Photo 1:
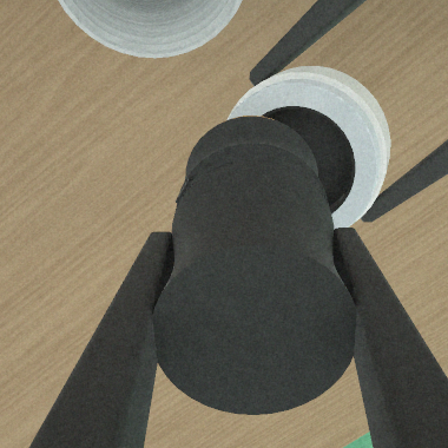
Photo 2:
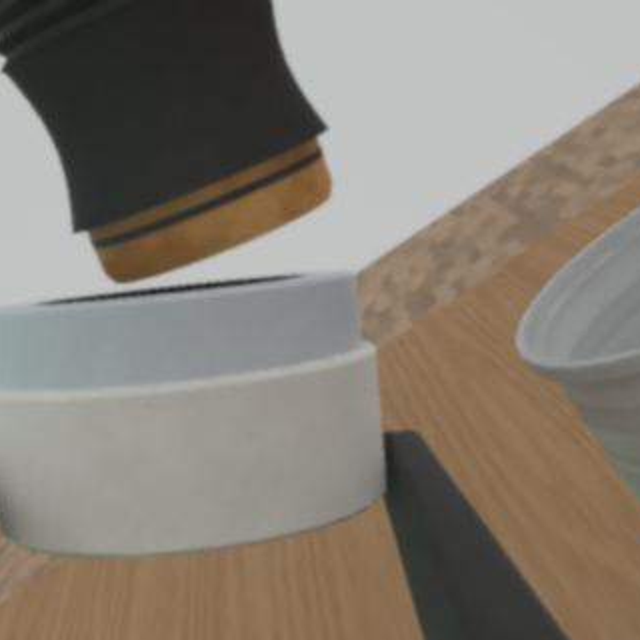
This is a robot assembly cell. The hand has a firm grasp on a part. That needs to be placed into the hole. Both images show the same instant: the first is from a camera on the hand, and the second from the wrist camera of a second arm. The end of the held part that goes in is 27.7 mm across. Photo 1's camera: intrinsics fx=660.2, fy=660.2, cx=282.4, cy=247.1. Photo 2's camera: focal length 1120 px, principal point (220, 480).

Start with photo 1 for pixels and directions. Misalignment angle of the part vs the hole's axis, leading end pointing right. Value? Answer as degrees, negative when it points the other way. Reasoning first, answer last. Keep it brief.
Leading end at (251, 169)
50 mm back along its center line: (254, 278)
If it were straight, that would be at (176, 242)
The difference has a component of 72.8 px right
At about 5.57 px/mm, that's 72.8 / 5.57 = 13.1 mm
Its tail end leans asin(13.1 / 50) = 15° that way, so its leading end points left
Answer: -15
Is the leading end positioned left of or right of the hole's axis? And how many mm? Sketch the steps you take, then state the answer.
Leading end at (251, 169), hole at (294, 167)
Gap along the axis ≈ 4.9 mm
Pushed straight in, it lands at (256, 164)
Its miss has a component of 38.0 px left
Scale that way ≈ 3.98 px/mm
Offset = 38.0 / 3.98 = 9.5 mm
Answer: left, 9.5 mm
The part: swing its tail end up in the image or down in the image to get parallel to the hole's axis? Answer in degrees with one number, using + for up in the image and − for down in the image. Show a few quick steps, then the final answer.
Leading end at (251, 169)
50 mm back along its center line: (254, 278)
If it were straight, that would be at (176, 242)
The difference has a component of 34.8 px down in the image
At about 5.37 px/mm, that's 34.8 / 5.37 = 6.5 mm
Its tail end leans asin(6.5 / 50) = 7° that way, so its leading end points up in the image
Answer: 7
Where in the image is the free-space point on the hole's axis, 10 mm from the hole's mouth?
(286, 177)
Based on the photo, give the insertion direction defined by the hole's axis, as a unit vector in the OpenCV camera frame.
[0.21, -0.36, 0.91]
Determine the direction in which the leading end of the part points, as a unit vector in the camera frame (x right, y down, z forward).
[-0.05, -0.48, 0.88]
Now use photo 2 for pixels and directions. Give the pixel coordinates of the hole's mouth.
(169, 289)
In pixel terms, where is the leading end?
(221, 238)
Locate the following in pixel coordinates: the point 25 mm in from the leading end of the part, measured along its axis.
(136, 16)
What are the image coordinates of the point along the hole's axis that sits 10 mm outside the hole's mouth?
(158, 194)
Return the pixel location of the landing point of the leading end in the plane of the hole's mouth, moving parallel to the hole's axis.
(226, 281)
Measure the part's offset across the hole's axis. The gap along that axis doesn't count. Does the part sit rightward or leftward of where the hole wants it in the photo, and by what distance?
Rightward, 6.4 mm
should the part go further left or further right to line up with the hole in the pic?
further left
